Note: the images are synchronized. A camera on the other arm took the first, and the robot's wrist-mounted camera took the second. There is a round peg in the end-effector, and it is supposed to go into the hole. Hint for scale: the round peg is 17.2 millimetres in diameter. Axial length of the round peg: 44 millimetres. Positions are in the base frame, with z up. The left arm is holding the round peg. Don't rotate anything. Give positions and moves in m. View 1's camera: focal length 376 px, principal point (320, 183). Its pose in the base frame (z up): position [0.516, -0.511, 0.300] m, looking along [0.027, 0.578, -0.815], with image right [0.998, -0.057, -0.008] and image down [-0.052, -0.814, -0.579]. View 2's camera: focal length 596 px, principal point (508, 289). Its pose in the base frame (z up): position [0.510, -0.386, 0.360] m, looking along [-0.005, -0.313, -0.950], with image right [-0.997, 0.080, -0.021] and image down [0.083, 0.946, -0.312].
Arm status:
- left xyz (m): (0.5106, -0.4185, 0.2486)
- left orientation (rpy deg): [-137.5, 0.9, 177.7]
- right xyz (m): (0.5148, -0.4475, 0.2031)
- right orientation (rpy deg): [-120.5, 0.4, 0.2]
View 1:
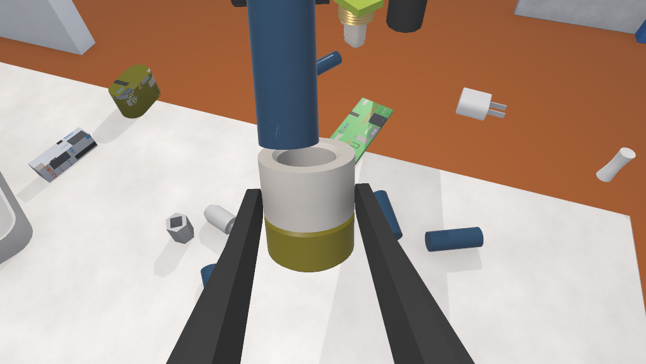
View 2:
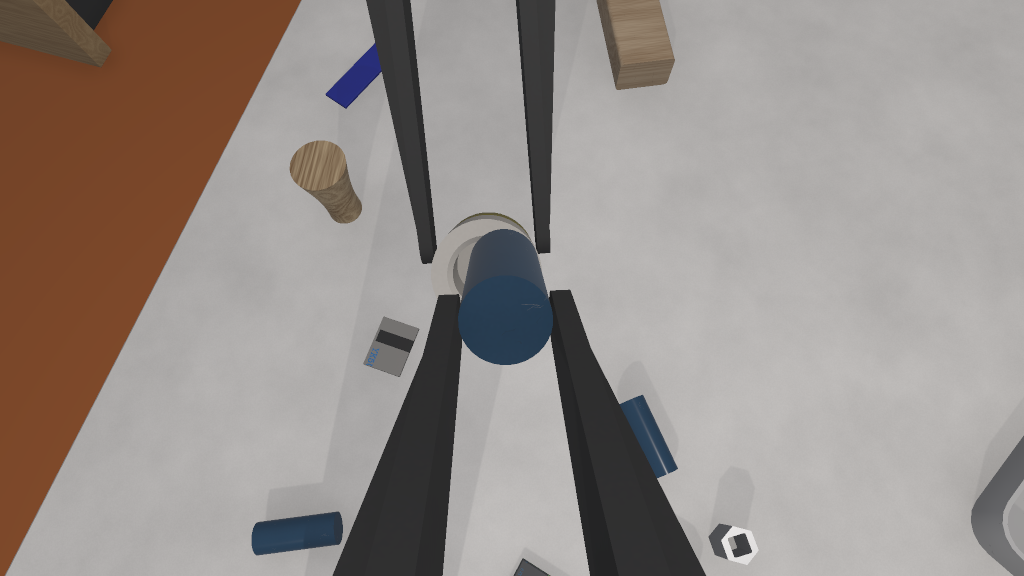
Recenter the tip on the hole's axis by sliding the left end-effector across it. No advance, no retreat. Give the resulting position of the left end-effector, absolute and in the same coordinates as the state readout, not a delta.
(0.5154, -0.4154, 0.2469)

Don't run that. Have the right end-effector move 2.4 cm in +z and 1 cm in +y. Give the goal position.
(0.5148, -0.4375, 0.2271)
